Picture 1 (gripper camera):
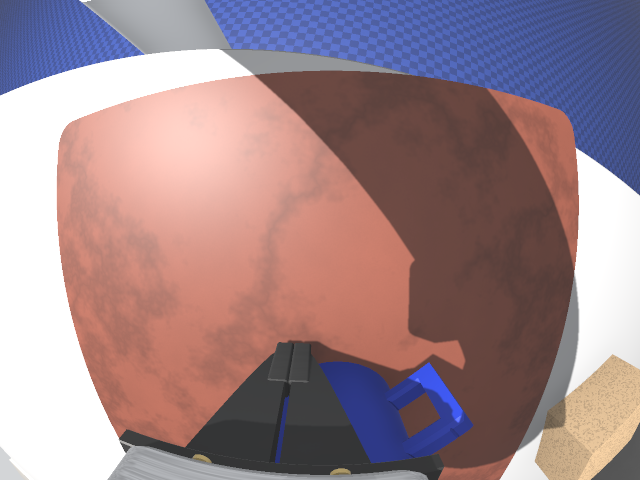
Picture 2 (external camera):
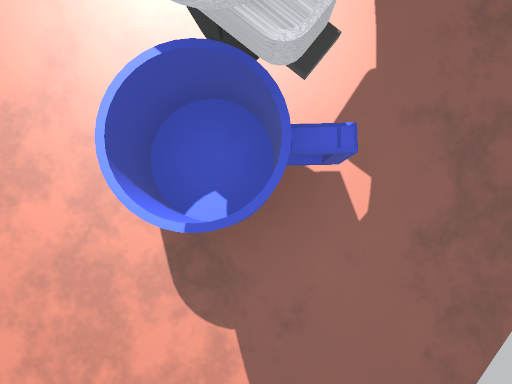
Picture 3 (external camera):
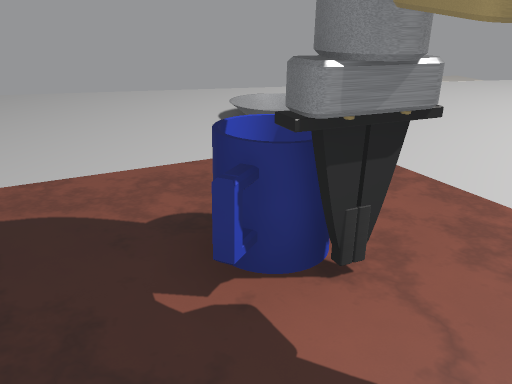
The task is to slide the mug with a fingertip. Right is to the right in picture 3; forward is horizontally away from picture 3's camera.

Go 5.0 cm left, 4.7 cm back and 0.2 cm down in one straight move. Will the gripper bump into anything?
No.
